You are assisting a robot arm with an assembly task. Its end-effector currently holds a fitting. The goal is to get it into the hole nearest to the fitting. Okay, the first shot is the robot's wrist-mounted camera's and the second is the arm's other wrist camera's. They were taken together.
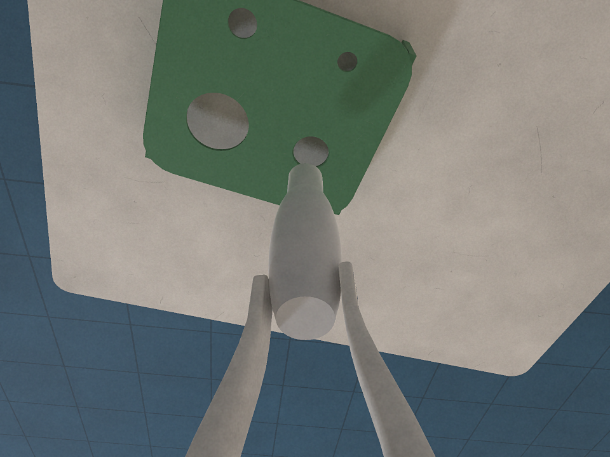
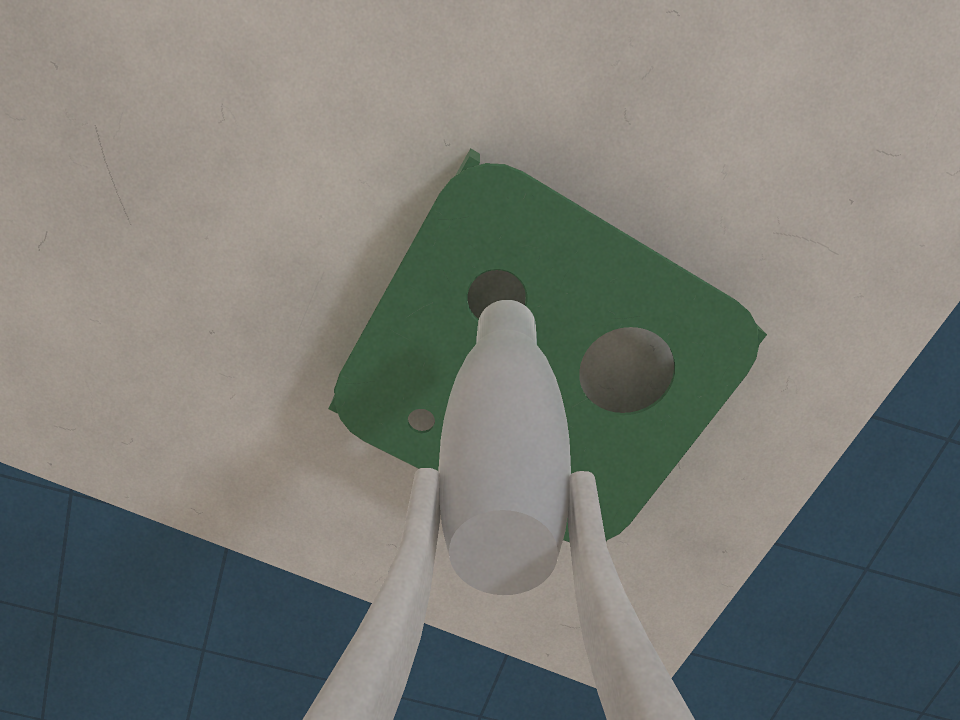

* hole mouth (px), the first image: (310, 153)
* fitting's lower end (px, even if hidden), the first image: (305, 178)
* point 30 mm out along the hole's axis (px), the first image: (310, 190)
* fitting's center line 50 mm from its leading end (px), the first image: (305, 251)
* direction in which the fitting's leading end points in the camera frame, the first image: [0.00, -0.54, 0.84]
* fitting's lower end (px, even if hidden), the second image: (506, 325)
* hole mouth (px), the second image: (496, 299)
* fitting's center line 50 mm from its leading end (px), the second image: (505, 440)
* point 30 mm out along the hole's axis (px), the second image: (499, 339)
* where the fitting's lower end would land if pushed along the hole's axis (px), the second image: (504, 299)
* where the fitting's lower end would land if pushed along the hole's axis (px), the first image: (306, 153)

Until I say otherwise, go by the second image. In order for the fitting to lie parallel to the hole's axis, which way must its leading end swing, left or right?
left

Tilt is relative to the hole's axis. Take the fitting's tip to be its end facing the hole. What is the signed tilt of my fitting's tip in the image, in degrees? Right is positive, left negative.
2°

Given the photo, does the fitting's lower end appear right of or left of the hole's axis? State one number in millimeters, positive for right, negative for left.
2.0

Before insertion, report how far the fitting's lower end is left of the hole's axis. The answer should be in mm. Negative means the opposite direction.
-2.0

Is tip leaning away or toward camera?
toward

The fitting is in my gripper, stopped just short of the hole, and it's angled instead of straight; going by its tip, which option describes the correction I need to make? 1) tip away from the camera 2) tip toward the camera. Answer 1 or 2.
1

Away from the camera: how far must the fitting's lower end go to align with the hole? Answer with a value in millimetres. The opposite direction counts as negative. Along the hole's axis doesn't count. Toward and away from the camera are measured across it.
-0.3
